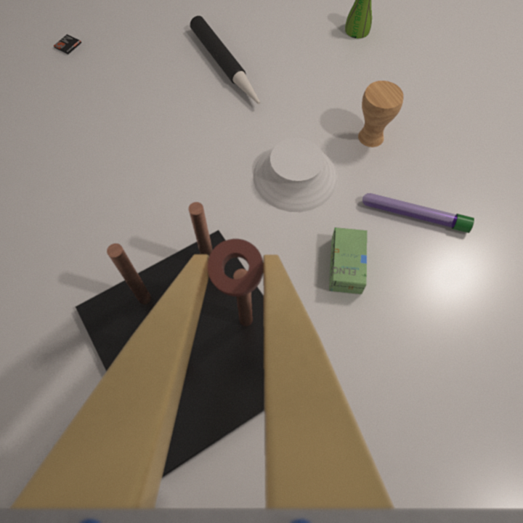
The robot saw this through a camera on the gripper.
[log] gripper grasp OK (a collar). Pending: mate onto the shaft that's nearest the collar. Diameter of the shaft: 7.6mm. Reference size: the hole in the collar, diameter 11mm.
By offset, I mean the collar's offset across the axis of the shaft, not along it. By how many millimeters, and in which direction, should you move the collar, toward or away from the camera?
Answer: 3.9 mm away from the camera

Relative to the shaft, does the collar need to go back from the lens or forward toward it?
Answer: Back from the lens, 3.9 mm.

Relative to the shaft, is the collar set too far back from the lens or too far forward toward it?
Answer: Too far forward toward the lens, 3.9 mm.

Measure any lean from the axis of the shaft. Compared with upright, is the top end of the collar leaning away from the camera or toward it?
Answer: toward

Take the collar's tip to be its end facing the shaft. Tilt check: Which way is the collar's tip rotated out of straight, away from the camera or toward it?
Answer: The tip is rotated 15° away from the camera.

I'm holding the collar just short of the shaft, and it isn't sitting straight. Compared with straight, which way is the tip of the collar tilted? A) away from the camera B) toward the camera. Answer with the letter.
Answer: A

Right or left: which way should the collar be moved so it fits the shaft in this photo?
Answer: right
